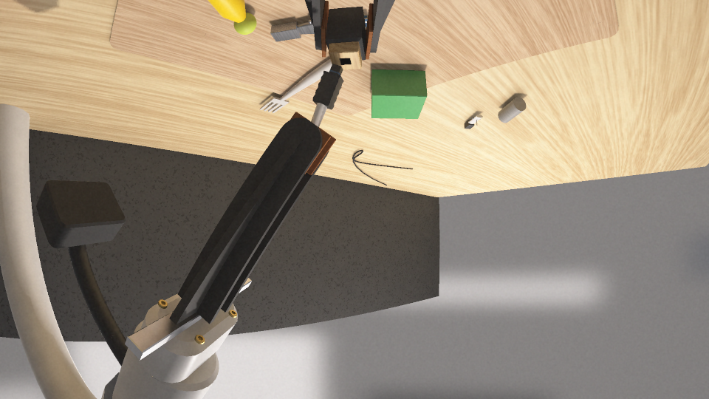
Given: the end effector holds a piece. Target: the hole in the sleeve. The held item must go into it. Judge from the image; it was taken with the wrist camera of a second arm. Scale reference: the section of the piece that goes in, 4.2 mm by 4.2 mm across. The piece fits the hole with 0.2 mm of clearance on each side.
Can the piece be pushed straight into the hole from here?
Not yet. Swing the piece's back end 17° to the right and 21° toward the viewer, pivoting on its leading end. Twist it 3° anticlockwise, as seen from its back end. Shift the piece 3.0 mm to the right and 2.0 mm toward the viewer. Then guide it straight in.
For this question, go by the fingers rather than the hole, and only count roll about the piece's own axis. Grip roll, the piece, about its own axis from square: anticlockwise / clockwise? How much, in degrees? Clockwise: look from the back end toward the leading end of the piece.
Can't tell exactly from this view: probably between 8° clockwise and 31° anticlockwise. I'd look again from closer, or from another side.
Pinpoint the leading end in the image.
(337, 66)
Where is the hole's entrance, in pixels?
(345, 61)
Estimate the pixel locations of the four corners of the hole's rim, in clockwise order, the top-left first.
(339, 58), (350, 57), (351, 64), (341, 65)
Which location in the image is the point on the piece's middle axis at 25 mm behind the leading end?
(316, 119)
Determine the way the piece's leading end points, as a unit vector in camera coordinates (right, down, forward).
[0.35, -0.93, -0.10]
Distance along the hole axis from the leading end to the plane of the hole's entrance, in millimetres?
1.4 mm
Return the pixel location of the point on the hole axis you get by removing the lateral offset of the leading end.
(345, 63)
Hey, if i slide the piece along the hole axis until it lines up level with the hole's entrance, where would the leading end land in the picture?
(338, 63)
